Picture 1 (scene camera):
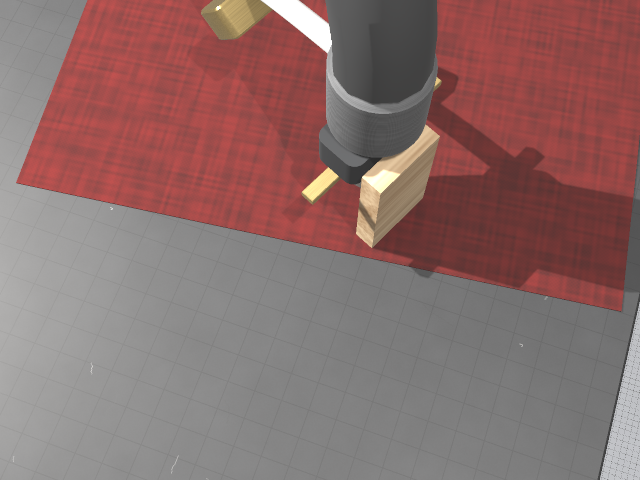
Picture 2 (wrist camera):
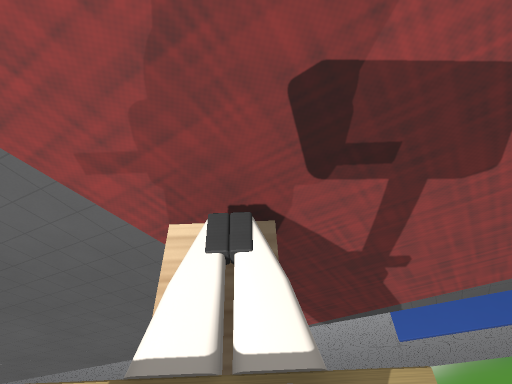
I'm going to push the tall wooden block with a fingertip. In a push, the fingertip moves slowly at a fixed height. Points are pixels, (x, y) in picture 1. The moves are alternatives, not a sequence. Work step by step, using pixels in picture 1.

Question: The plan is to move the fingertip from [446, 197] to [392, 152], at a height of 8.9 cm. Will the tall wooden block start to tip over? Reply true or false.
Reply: Center of mass: [395, 188]
The push is 8.9 cm up, and the edge of the base is 0.8 cm past the center of mass.
Tipping takes table friction over about 0.1, and most tables have more.
Answer: true

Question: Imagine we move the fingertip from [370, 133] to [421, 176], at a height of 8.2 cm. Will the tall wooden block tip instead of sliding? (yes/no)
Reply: Center of mass: [395, 188]
The push is 8.2 cm up, and the edge of the base is 0.8 cm past the center of mass.
Tipping takes table friction over about 0.1, and most tables have more.
Answer: yes
